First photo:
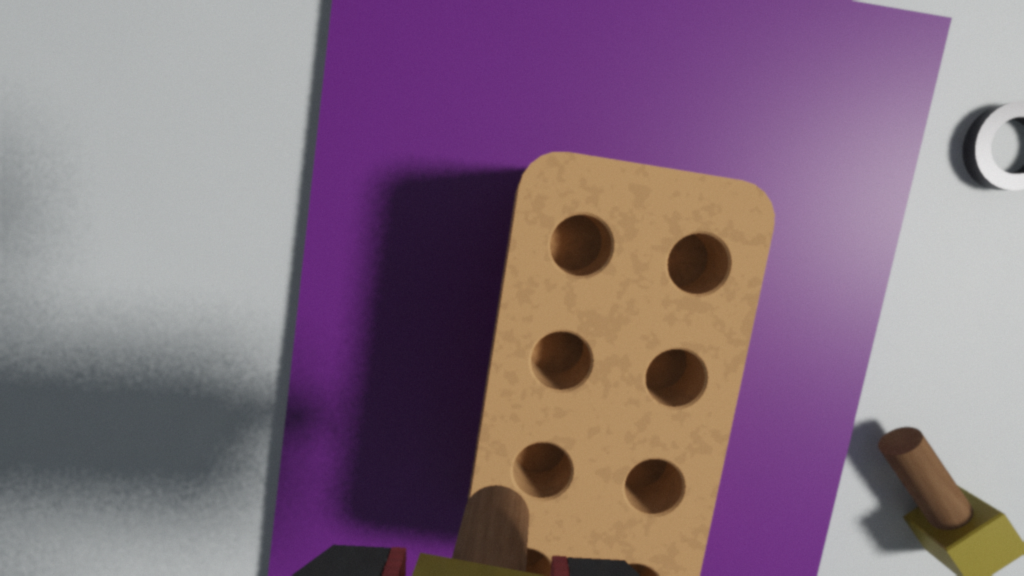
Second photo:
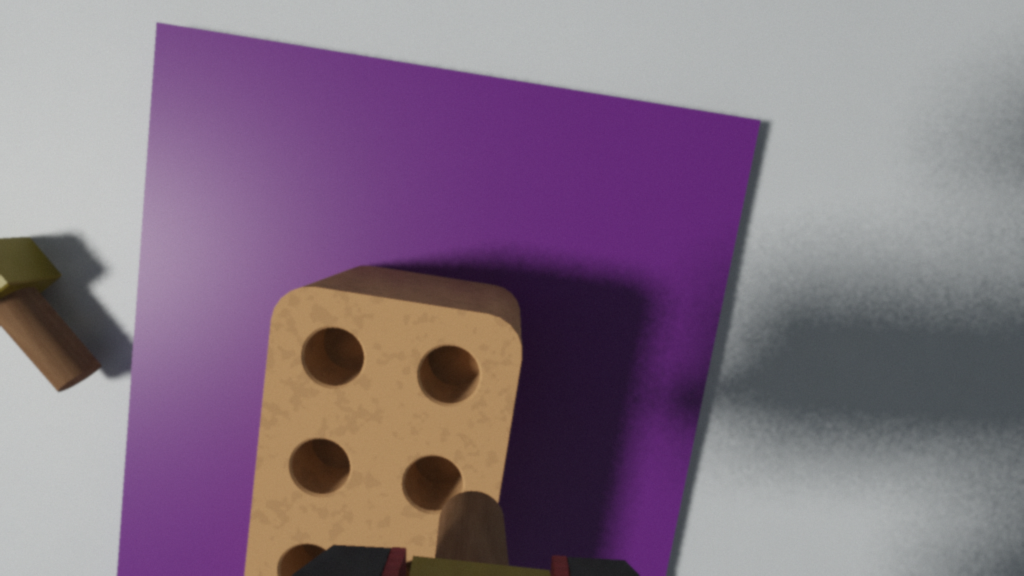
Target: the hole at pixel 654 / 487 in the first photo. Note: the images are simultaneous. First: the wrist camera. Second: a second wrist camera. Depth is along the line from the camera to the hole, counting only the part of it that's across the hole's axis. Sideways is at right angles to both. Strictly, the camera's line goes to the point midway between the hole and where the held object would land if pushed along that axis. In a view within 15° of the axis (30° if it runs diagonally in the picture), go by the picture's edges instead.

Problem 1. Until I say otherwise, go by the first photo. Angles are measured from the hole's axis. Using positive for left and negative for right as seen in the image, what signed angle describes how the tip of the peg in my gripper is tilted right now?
-4°

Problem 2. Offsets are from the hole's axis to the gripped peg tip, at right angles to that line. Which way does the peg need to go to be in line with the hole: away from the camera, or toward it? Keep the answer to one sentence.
It needs to go away from the camera.

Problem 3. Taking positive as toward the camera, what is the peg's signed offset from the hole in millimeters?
+10.4 mm

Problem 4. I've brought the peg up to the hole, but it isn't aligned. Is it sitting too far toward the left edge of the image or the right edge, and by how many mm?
The left edge, 29.4 mm

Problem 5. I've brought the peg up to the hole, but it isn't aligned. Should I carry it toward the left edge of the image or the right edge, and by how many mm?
The right edge, 29.4 mm
